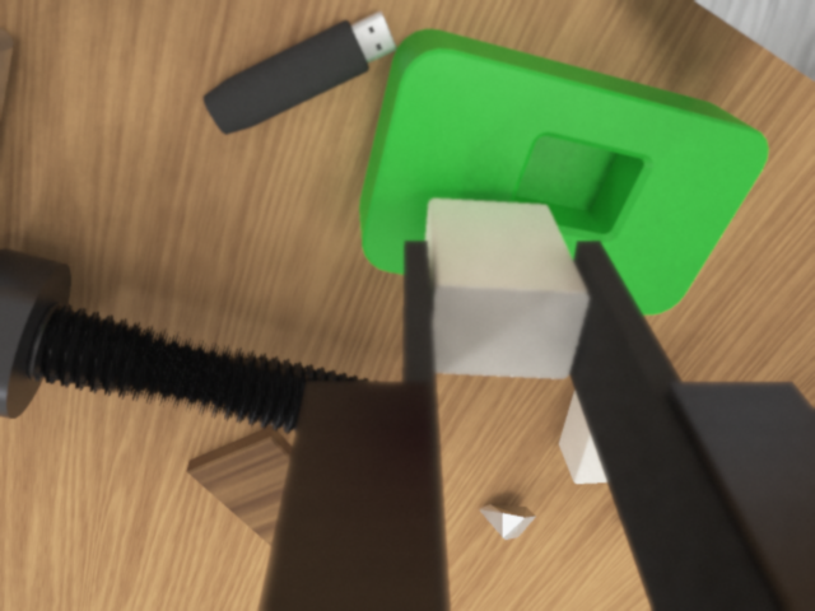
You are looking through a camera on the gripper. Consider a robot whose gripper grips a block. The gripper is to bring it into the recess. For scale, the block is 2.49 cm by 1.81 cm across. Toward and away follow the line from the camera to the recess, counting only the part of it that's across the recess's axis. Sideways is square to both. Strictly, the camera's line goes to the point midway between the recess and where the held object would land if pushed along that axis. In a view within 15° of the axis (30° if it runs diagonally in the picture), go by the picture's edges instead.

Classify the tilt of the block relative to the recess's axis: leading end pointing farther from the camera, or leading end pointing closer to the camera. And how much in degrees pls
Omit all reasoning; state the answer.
5° farther

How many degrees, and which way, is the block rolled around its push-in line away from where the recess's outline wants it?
11° counterclockwise.

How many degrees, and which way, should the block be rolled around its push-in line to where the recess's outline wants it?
11° clockwise.

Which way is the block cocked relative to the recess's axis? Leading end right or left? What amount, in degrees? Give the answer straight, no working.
4° right

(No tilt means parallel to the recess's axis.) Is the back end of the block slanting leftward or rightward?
It slants leftward.

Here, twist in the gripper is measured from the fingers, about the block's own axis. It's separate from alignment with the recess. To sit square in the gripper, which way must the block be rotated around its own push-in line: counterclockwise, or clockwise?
It must be rotated counterclockwise, by 3 degrees.

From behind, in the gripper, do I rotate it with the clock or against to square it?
against

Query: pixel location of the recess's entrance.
(578, 190)

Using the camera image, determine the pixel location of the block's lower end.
(483, 240)

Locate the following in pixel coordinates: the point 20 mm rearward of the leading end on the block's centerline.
(495, 289)

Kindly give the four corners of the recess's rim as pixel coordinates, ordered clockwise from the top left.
(540, 136), (650, 162), (611, 238), (508, 218)

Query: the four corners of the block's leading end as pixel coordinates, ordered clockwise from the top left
(429, 198), (549, 204), (534, 279), (422, 273)

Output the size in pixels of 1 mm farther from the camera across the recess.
3.8

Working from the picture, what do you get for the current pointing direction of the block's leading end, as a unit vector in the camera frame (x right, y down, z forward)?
[0.00, -0.55, 0.83]

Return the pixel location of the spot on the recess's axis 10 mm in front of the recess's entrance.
(594, 210)

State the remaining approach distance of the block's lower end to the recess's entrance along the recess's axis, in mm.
9 mm

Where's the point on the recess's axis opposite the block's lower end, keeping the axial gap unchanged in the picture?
(592, 208)

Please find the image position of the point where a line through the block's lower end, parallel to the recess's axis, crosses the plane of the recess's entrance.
(475, 221)
